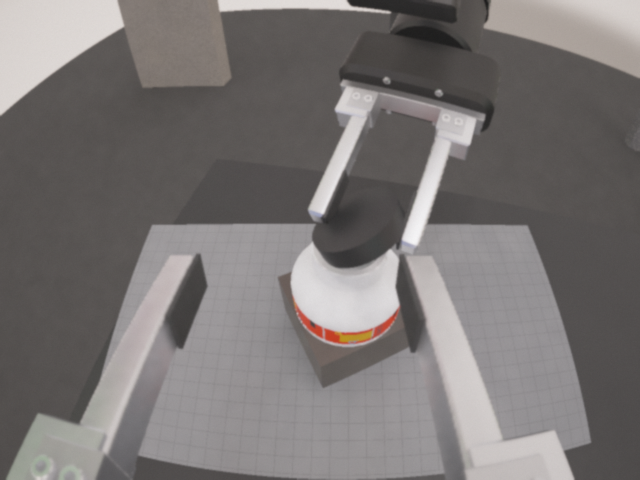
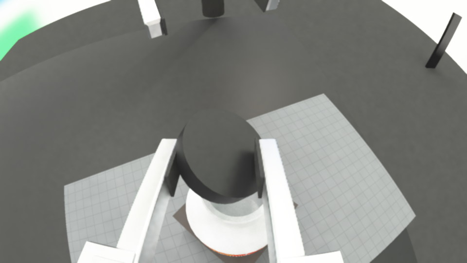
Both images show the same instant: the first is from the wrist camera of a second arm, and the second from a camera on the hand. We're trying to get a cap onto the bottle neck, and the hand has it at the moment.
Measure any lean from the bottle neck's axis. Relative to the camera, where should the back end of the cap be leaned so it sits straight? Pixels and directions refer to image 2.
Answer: Away from the camera

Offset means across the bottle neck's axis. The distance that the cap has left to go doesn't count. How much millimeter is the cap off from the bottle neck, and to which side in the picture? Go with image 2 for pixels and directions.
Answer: 10.3 mm to the left

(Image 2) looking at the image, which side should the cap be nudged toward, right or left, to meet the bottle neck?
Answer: right

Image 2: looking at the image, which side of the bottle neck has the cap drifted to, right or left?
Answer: left

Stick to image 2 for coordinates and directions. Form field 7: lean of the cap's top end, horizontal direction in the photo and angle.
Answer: Right, 31°

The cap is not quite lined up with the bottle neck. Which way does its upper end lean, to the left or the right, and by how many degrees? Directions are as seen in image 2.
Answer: To the right, 31°

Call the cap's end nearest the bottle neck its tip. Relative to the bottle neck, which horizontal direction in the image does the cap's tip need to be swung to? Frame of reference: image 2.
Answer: Right

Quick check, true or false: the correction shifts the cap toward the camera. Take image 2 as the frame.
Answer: True
